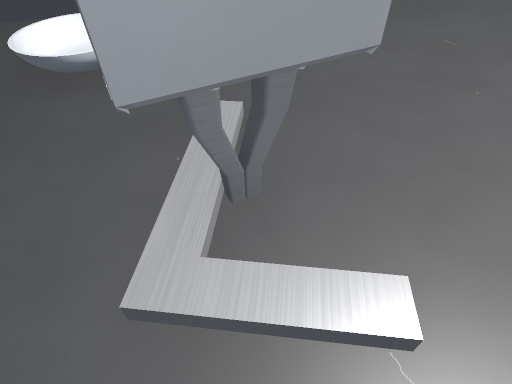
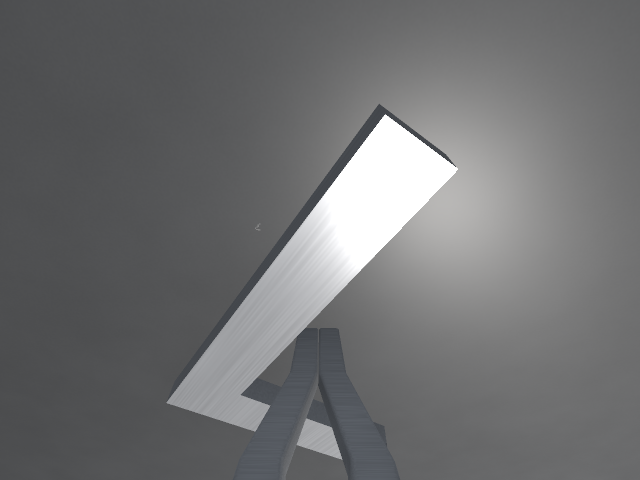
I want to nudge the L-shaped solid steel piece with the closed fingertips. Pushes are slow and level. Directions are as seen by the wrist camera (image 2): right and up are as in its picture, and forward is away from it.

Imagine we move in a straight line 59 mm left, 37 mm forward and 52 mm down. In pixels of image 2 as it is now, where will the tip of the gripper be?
(207, 415)

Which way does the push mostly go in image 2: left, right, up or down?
left

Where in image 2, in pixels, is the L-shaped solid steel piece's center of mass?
(288, 356)

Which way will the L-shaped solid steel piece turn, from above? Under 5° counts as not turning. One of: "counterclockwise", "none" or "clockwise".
none

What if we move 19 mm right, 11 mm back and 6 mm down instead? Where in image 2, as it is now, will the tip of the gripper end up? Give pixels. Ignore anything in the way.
(366, 360)

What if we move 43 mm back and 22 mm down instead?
(317, 452)
